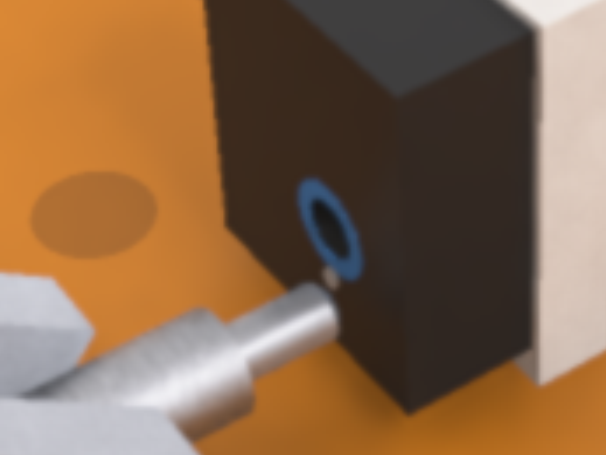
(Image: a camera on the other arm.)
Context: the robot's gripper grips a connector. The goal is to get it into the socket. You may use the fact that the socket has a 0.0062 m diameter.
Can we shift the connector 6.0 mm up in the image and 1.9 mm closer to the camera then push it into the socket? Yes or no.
Yes. It's already straight, so go ahead.
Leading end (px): (327, 307)
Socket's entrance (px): (330, 229)
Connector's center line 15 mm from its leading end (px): (183, 380)
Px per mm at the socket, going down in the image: 11.4
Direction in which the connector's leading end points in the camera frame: [0.84, -0.38, 0.39]
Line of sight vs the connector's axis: 67.9°
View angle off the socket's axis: 67.5°
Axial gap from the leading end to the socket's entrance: 2.9 mm
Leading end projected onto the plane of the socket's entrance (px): (354, 293)
